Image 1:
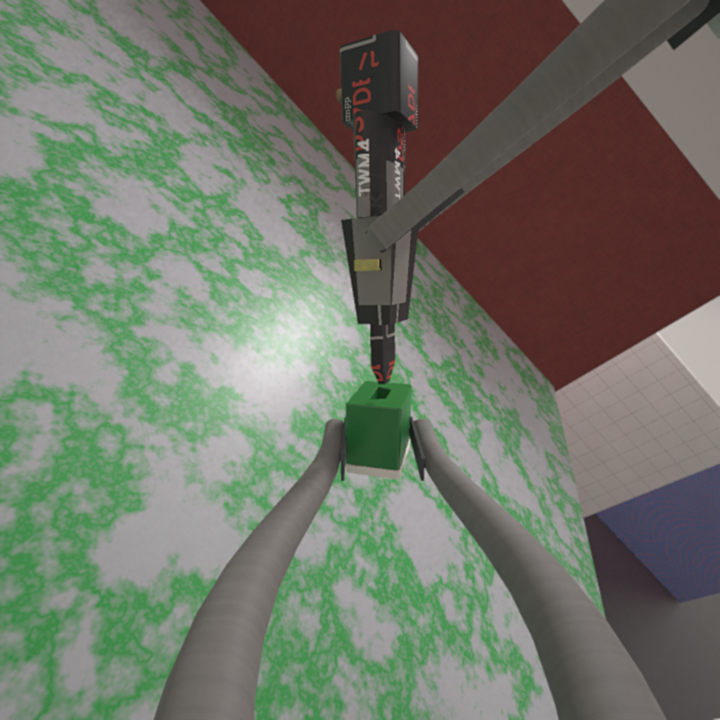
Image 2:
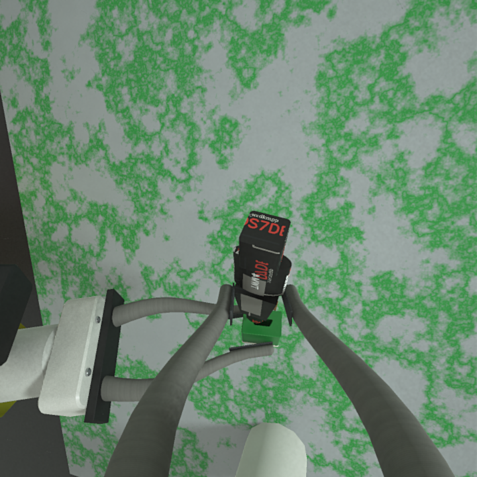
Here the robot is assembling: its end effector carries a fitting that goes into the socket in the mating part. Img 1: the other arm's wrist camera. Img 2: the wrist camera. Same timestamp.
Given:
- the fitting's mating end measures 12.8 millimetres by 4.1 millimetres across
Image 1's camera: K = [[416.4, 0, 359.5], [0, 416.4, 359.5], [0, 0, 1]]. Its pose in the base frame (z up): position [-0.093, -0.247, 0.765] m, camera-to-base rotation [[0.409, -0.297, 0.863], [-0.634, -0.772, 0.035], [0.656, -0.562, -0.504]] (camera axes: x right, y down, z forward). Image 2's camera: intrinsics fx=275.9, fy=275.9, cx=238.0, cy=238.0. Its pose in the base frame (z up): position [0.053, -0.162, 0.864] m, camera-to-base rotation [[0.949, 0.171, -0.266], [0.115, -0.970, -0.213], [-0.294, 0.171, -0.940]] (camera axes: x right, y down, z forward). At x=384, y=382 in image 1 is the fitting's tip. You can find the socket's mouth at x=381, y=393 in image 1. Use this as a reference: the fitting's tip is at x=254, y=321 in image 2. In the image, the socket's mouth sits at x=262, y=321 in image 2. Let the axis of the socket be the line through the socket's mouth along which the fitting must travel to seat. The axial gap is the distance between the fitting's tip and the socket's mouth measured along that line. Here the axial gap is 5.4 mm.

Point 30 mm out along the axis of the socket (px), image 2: x=264, y=304
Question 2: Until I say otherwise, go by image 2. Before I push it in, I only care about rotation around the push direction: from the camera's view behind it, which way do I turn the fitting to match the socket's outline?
Counterclockwise
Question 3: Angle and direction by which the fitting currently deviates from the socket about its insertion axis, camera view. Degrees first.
12° clockwise
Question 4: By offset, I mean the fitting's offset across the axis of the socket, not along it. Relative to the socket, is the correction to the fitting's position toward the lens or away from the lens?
Away from the lens
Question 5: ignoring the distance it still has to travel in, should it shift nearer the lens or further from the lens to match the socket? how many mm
further from the lens, 2.1 mm
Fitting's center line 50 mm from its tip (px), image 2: x=258, y=284
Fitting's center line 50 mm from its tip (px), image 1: x=382, y=220
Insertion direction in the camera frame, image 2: [0.03, 0.58, 0.81]
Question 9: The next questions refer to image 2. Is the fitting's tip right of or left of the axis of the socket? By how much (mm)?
Left, 5.3 mm
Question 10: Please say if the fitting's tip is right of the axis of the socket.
No
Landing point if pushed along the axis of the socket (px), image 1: x=384, y=398
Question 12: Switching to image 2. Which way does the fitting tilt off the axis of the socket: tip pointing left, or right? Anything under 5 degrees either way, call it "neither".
neither
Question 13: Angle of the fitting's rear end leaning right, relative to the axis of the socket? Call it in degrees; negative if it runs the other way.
1
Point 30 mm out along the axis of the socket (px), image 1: x=383, y=304
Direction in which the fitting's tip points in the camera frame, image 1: [0.03, 0.98, 0.20]
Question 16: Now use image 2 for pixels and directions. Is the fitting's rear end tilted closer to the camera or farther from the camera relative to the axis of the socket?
Farther
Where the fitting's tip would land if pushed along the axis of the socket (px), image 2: x=254, y=324
